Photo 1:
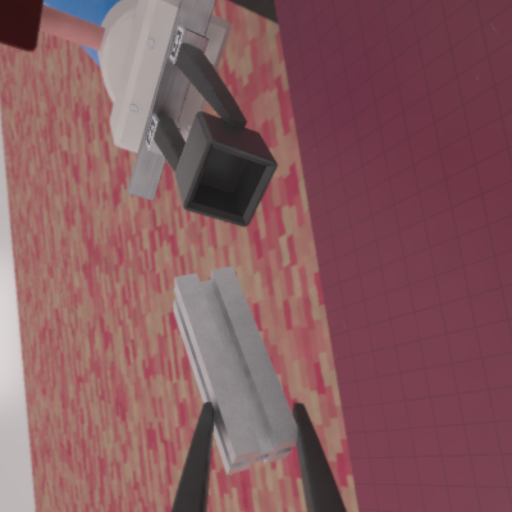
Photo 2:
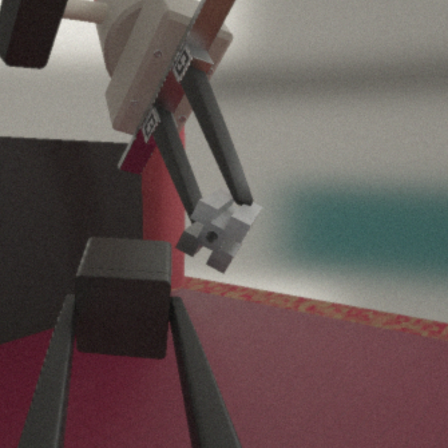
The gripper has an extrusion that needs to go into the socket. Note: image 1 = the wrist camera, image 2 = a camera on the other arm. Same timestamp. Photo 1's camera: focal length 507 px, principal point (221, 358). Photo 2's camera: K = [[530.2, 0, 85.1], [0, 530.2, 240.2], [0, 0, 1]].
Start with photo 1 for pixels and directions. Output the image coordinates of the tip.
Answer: (201, 289)
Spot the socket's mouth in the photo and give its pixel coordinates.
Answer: (229, 186)
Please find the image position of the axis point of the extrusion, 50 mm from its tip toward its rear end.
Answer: (249, 419)
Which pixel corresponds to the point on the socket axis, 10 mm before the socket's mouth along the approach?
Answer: (235, 200)
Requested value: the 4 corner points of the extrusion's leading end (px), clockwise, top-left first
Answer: (174, 277), (232, 265), (225, 299), (173, 310)
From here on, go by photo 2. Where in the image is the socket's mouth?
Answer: (128, 275)
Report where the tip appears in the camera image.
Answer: (211, 237)
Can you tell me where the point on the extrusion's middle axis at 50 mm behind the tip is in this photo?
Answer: (229, 219)
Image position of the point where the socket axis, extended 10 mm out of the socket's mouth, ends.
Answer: (131, 261)
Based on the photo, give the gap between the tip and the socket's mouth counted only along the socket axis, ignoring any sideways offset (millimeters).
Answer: 25.1 mm
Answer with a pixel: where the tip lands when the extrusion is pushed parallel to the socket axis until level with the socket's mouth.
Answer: (216, 270)
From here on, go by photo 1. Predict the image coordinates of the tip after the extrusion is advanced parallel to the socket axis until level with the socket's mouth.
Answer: (191, 249)
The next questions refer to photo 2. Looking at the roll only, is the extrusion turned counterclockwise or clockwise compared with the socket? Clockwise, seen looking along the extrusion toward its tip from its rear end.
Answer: counterclockwise
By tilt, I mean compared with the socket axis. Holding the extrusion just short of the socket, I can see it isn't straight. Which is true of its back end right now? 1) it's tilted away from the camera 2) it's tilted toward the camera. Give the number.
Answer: 1
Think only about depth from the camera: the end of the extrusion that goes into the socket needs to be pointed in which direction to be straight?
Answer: Away from the camera
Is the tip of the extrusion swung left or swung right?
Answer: It's swung left.
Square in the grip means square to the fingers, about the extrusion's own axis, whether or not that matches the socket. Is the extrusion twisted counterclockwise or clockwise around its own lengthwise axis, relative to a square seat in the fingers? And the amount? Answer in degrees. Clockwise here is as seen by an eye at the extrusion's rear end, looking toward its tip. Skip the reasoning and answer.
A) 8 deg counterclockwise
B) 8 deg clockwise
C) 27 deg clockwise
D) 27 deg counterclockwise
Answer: B
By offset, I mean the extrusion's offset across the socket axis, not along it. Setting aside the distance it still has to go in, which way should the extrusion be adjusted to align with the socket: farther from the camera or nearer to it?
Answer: Farther
